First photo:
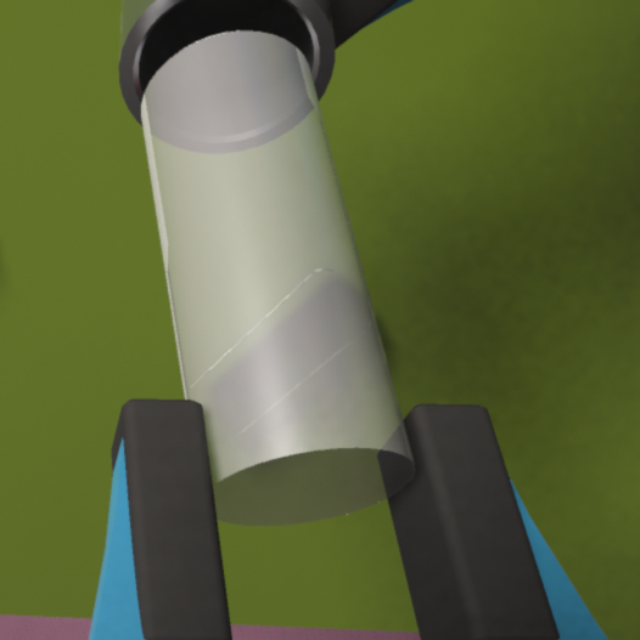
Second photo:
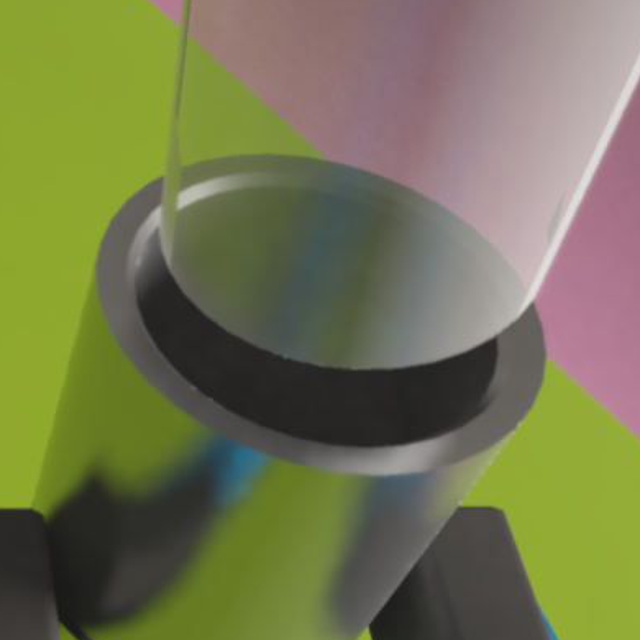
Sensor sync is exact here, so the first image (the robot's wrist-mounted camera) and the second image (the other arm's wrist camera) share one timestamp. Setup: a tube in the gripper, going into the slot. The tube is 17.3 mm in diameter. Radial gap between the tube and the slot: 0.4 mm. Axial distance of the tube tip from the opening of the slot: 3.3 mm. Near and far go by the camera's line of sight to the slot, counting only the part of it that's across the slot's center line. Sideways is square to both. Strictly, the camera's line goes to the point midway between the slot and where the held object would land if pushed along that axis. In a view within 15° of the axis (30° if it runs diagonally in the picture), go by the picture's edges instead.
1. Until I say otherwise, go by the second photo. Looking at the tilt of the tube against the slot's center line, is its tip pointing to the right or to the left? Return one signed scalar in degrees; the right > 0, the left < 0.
+8

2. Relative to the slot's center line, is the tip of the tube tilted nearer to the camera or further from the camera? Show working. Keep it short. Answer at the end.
If it were straight, the tube would be seen about 53° from end-on
It's seen about 47° from end-on
Its rear end leans 53 - 47 = 6° nearer to the camera, so its tip points further from the camera
Final answer: further
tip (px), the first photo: (223, 93)
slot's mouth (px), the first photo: (224, 71)
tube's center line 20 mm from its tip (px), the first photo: (256, 253)
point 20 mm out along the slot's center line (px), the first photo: (230, 212)
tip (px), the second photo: (343, 243)
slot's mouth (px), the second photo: (318, 297)
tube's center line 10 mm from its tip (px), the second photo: (394, 58)
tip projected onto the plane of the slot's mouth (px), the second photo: (319, 295)
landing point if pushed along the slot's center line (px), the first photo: (222, 72)

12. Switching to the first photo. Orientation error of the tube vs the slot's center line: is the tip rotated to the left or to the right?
left
